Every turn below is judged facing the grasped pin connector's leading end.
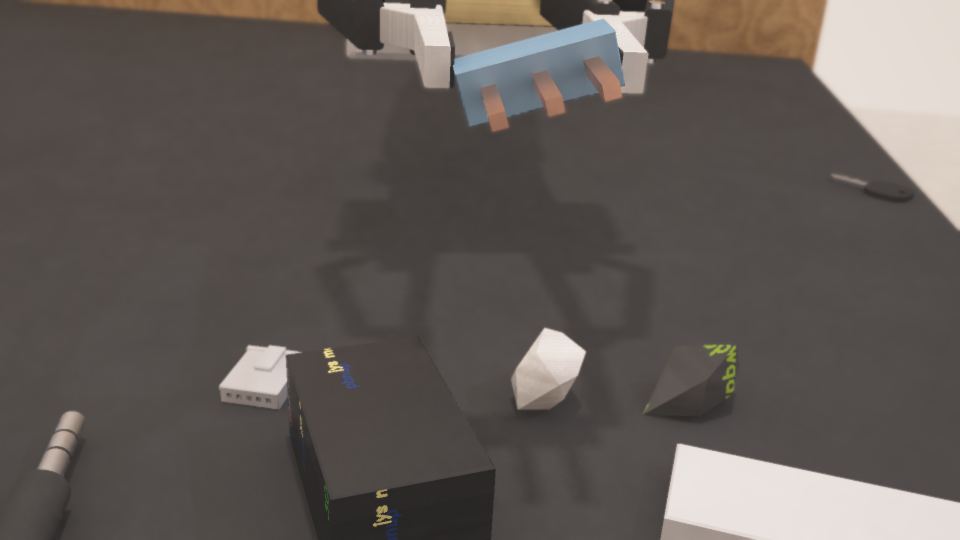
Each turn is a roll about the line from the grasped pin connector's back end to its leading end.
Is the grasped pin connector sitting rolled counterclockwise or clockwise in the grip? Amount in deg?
counterclockwise, 17°
